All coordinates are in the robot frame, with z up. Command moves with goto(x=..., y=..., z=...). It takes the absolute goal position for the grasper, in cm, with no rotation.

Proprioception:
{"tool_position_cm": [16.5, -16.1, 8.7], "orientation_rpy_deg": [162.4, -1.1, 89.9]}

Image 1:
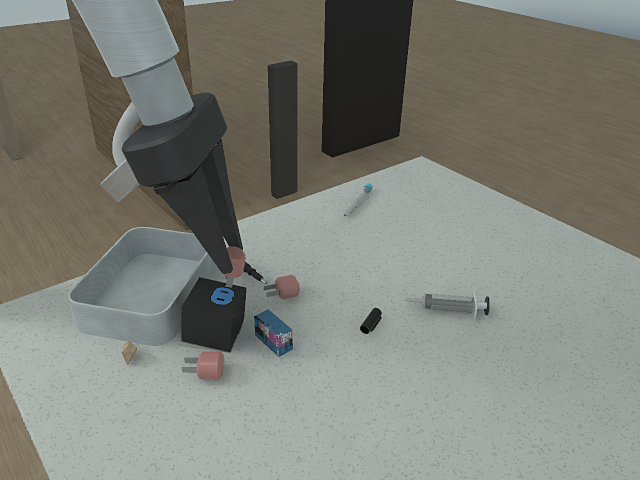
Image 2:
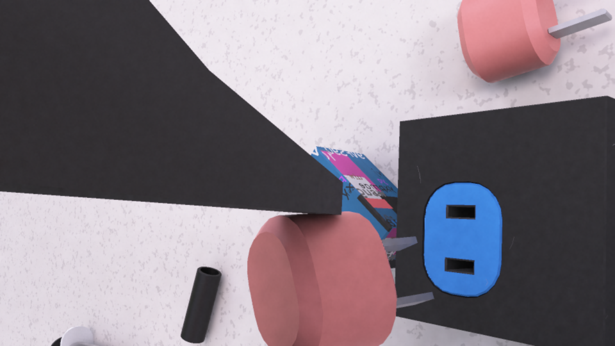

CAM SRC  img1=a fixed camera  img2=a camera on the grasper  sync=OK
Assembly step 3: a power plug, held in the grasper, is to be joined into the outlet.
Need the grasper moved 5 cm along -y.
goto(x=16.5, y=-21.1, z=8.7)
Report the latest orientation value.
[162.4, -1.1, 89.9]
